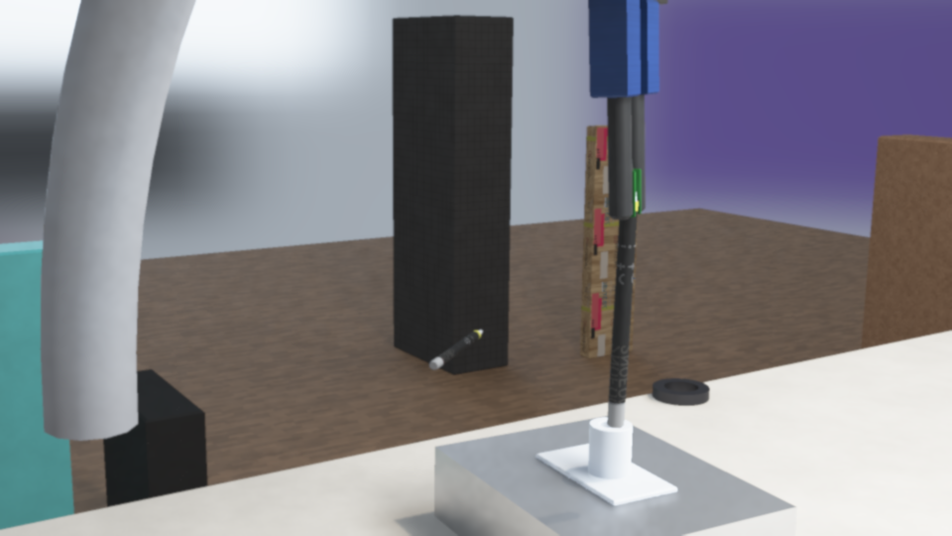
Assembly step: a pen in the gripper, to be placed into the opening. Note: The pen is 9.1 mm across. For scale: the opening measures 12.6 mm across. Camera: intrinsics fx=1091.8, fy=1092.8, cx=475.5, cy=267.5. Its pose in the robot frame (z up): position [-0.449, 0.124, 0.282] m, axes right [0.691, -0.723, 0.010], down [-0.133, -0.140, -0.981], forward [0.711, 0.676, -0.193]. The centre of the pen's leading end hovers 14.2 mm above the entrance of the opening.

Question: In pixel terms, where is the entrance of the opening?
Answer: [610, 423]
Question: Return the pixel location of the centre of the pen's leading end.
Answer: [615, 426]
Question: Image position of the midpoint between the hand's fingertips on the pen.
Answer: [627, 215]
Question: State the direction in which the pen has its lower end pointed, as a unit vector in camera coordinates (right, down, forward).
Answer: [-0.03, 0.98, 0.19]
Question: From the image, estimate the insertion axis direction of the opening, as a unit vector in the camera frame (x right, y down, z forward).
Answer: [-0.01, 0.98, 0.19]
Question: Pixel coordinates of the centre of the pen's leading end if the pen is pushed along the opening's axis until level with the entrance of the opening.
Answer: [614, 451]
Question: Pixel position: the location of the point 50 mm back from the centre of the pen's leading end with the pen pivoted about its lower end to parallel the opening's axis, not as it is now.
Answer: [618, 333]
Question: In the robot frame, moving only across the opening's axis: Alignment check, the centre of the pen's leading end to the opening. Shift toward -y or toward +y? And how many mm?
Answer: +y, 28.1 mm
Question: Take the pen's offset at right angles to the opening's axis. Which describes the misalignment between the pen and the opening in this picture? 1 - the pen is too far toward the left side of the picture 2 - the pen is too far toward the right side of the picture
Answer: 2
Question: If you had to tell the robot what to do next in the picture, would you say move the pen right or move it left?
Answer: I'd say move it left.
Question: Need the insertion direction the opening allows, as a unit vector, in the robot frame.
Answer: [0.00, 0.00, -1.00]
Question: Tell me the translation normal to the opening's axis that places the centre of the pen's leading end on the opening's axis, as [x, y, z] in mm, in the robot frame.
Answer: [34.3, 28.1, 0.0]
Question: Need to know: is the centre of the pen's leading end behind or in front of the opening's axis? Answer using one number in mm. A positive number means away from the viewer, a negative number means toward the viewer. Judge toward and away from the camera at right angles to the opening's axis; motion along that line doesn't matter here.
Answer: -44.3
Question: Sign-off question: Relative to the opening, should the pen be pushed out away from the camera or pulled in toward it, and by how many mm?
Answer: Out away from the camera, 44.3 mm
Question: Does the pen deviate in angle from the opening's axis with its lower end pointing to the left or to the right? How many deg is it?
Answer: Left, 1 deg
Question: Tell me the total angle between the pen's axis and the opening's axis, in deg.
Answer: 1 deg
